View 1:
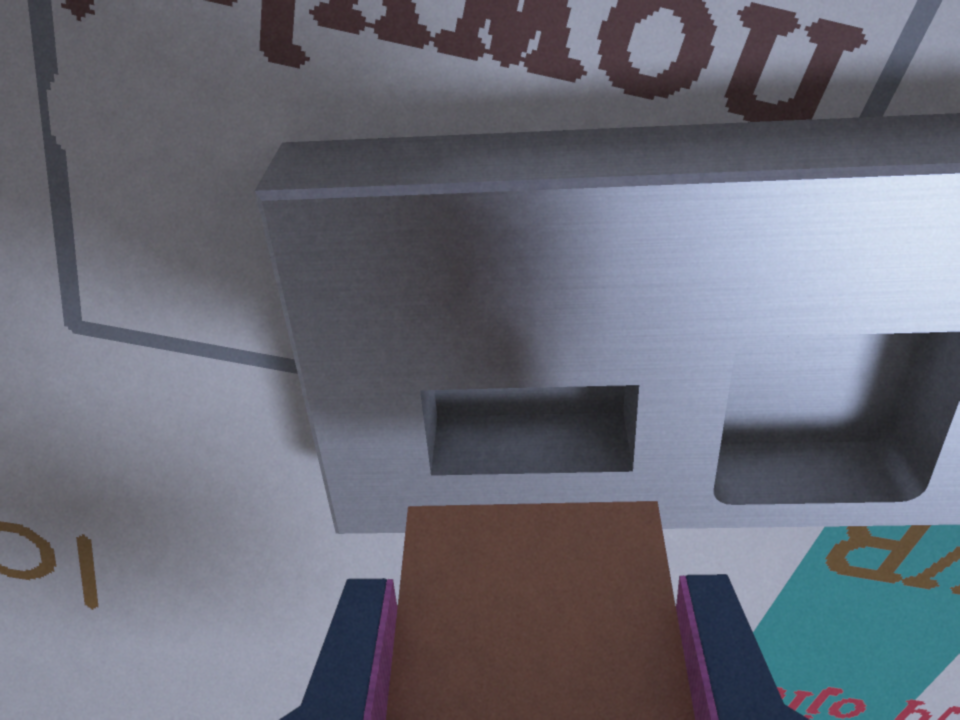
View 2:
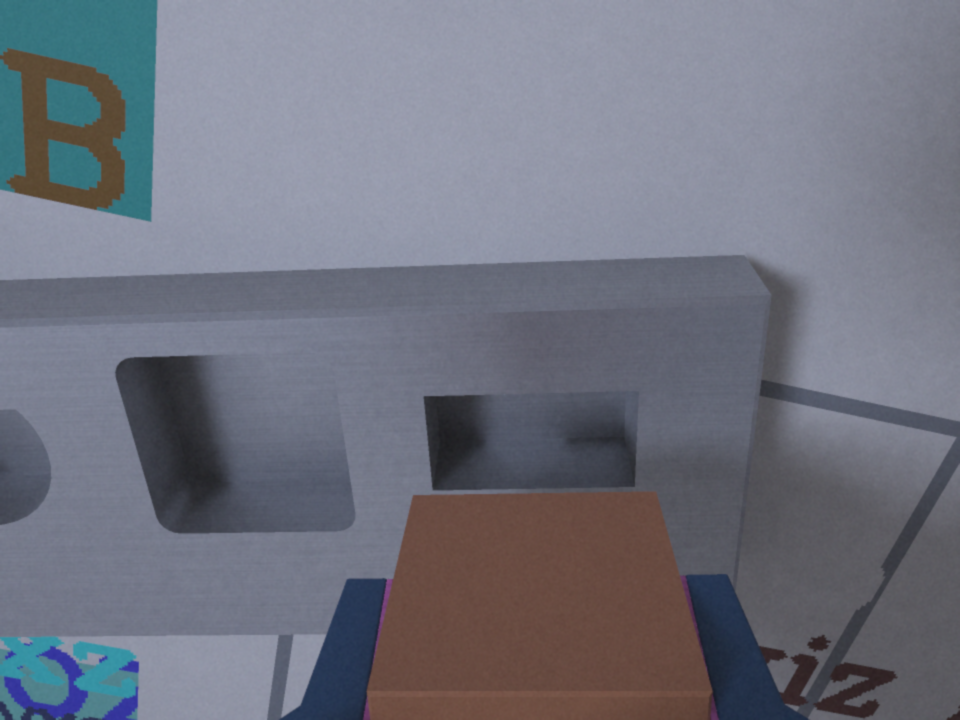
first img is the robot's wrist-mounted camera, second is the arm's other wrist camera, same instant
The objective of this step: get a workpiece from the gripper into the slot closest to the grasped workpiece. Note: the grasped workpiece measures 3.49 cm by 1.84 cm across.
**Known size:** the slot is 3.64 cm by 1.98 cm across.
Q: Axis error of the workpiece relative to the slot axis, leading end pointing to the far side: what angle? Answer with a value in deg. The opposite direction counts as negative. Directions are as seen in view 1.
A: -6

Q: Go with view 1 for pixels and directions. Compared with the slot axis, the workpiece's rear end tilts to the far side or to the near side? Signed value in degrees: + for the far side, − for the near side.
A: 6

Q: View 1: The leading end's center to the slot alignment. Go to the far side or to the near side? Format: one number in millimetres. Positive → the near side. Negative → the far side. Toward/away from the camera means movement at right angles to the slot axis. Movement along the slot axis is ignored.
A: -1

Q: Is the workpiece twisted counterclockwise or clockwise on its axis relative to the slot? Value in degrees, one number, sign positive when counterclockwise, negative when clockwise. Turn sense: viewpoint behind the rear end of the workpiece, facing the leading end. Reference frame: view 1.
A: 0
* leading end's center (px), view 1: (532, 540)
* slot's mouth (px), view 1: (530, 432)
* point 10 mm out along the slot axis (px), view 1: (531, 473)
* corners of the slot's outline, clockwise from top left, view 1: (420, 390), (639, 384), (633, 471), (430, 475)
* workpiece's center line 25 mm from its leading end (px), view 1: (538, 706)
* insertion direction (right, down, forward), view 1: [0.03, -0.60, 0.80]
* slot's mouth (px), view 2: (531, 442)
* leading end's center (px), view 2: (534, 545)
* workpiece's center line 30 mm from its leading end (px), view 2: (537, 697)
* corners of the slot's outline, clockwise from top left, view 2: (423, 396), (638, 390), (634, 486), (432, 490)
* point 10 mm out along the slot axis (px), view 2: (532, 476)
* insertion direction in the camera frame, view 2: [0.04, -0.47, 0.88]
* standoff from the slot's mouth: 25 mm
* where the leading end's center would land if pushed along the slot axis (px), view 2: (532, 449)
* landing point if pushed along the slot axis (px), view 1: (529, 426)

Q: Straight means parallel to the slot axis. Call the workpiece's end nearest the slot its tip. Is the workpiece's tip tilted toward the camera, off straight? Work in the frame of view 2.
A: No.
